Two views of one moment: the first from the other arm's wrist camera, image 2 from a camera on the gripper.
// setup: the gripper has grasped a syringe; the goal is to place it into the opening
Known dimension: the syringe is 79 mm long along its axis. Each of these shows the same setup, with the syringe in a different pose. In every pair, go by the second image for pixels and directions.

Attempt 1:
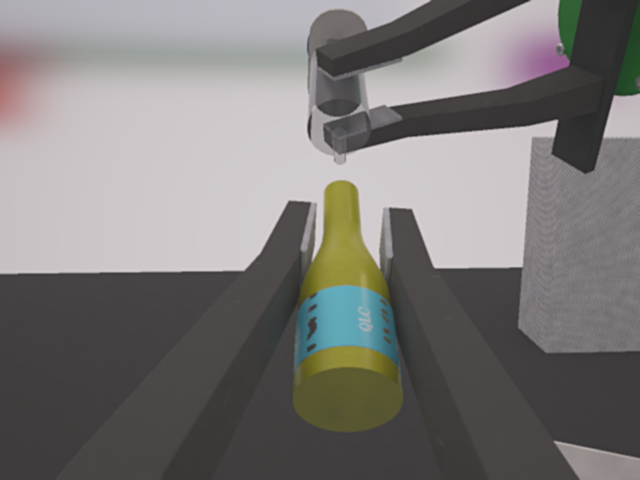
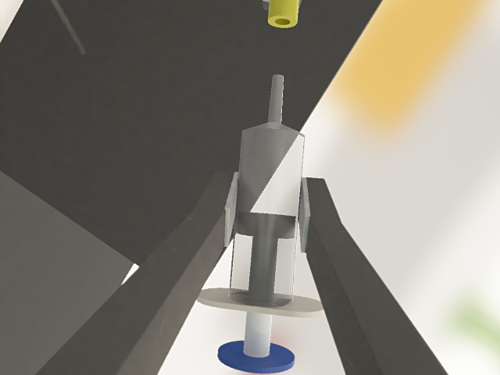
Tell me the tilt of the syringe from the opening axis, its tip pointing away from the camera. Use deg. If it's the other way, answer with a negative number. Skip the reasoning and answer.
0

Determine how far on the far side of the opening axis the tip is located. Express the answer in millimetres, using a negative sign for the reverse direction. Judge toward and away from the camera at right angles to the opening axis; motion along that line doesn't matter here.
0.0
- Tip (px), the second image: (278, 76)
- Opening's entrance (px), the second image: (282, 21)
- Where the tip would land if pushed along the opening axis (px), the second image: (282, 21)

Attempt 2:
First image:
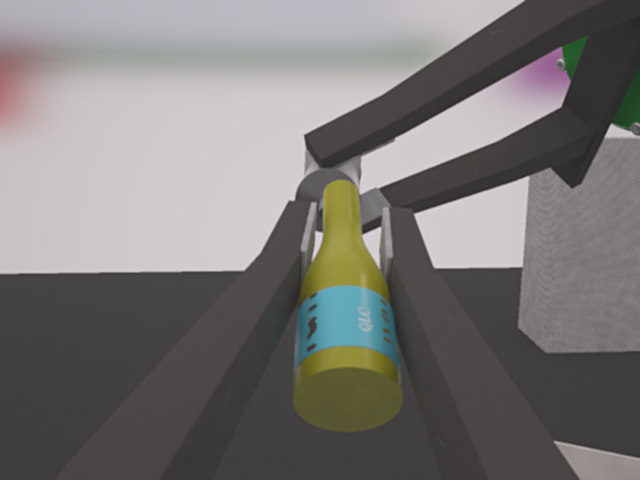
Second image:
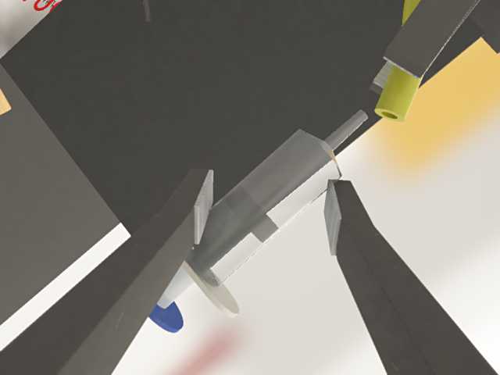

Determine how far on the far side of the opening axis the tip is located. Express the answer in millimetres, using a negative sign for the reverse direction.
3.3
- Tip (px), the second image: (363, 113)
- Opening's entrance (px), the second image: (389, 115)
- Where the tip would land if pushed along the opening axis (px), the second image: (365, 110)

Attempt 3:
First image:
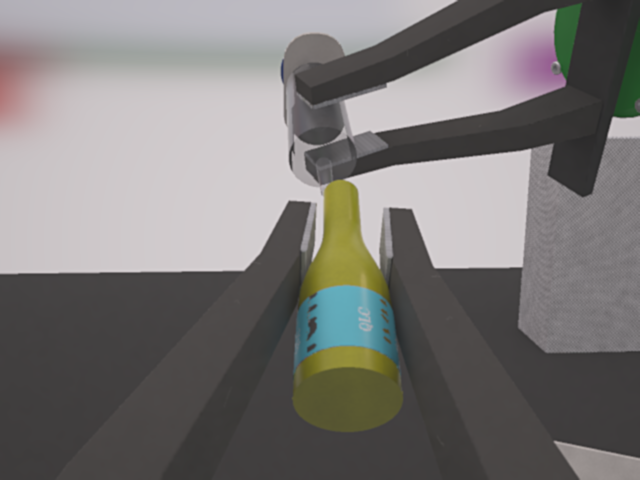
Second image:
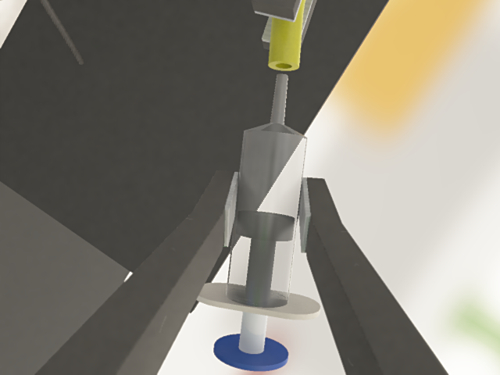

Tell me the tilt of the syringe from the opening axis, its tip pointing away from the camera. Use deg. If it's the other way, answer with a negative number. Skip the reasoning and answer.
-4

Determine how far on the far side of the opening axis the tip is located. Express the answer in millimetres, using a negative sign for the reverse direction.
3.3
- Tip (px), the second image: (282, 75)
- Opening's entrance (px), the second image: (283, 66)
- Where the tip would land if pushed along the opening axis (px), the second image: (282, 69)

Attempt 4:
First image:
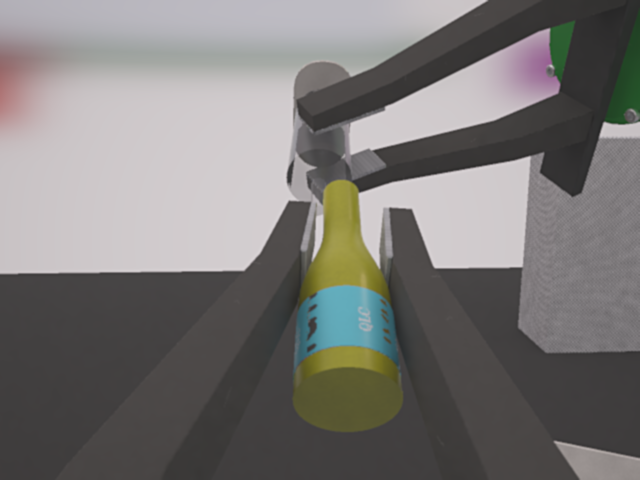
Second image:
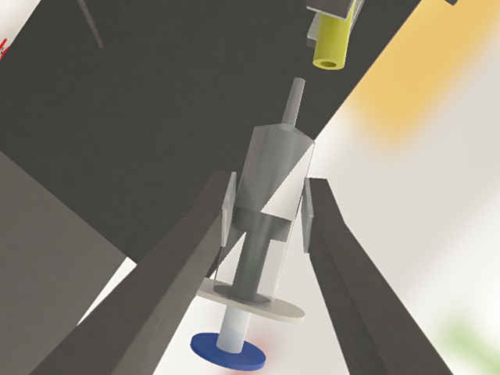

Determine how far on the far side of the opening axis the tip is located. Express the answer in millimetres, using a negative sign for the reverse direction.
5.8
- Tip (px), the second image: (299, 79)
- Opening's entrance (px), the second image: (328, 64)
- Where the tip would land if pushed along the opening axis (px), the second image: (301, 67)

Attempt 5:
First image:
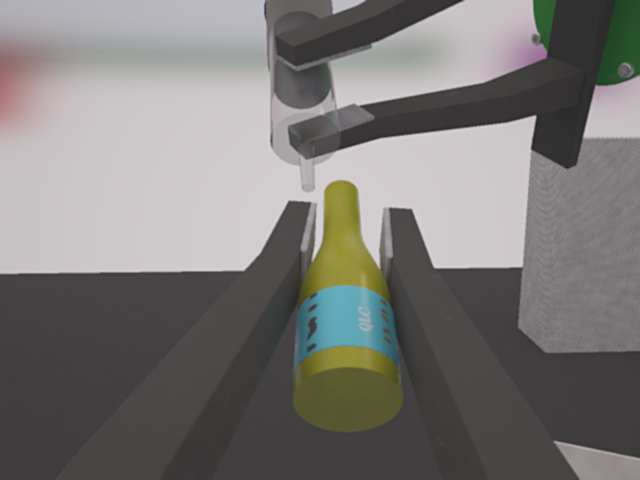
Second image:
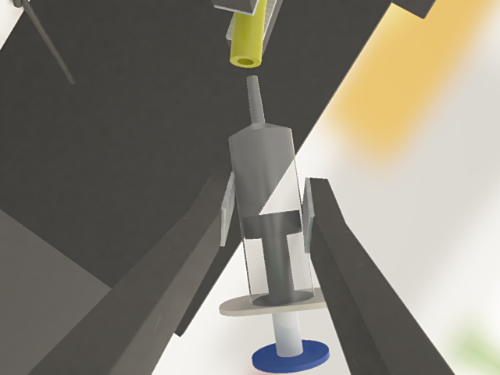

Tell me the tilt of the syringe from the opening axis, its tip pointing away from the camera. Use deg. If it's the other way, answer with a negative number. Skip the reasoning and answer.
-2

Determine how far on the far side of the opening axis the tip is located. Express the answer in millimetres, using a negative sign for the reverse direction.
7.5
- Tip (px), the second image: (251, 77)
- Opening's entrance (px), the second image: (245, 61)
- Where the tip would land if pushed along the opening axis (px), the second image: (252, 72)
